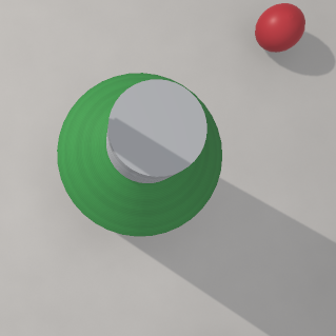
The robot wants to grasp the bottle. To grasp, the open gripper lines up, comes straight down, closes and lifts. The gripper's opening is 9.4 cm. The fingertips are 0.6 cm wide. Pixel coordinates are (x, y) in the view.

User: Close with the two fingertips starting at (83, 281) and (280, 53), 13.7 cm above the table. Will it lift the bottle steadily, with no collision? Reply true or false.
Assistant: false
